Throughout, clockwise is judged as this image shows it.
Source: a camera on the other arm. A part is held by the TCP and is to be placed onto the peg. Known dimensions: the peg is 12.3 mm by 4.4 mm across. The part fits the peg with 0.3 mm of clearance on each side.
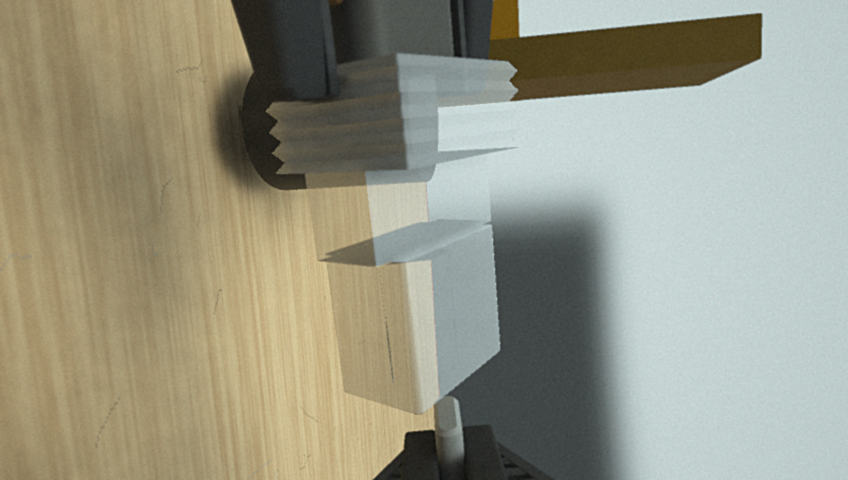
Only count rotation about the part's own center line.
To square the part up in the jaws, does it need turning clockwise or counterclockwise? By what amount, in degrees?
0 deg
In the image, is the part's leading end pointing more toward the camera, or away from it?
away
